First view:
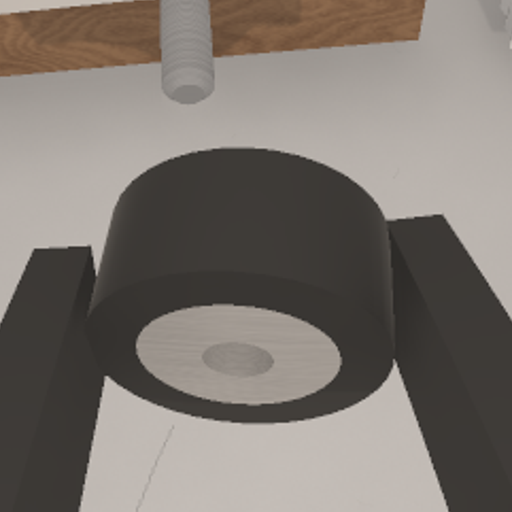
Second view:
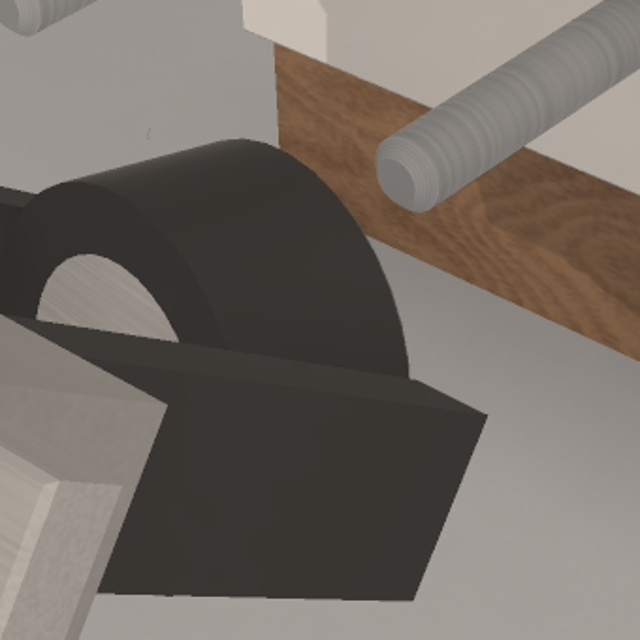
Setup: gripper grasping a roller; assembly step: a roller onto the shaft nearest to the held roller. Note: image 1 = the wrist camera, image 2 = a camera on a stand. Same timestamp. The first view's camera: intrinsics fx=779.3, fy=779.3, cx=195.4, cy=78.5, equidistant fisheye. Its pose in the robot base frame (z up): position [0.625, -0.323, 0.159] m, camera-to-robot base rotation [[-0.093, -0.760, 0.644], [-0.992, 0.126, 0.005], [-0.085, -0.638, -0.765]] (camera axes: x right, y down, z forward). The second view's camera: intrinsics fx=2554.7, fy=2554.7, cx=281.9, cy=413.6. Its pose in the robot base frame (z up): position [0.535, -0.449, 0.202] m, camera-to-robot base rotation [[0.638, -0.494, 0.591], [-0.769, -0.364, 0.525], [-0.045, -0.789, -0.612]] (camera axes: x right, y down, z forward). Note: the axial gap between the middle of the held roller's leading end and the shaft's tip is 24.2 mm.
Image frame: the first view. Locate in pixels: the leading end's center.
(249, 240)
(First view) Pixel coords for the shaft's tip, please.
(188, 94)
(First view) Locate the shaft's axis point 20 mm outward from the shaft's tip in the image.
(194, 211)
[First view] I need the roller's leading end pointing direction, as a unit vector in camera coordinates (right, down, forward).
[0.12, -0.65, 0.75]
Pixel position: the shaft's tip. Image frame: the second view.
(395, 181)
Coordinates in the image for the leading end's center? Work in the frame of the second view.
(279, 338)
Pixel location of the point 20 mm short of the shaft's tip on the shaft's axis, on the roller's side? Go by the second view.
(253, 274)
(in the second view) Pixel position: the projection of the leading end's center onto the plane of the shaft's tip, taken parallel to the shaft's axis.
(452, 221)
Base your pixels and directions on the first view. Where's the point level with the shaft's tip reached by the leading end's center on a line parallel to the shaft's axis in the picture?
(236, 97)
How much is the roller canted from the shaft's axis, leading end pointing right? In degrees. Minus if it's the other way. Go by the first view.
9
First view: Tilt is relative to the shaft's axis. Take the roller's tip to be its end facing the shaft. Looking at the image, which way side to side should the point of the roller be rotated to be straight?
Left
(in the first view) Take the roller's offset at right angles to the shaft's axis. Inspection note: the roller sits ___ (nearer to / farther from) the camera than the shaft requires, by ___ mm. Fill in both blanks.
Farther from, 1.5 mm
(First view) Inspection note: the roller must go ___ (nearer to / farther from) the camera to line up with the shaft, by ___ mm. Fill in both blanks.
Nearer to, 1.5 mm
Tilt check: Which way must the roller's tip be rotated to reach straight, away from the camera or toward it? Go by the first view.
The tip must be rotated 10° toward the camera.
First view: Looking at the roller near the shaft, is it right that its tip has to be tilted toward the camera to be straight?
Yes
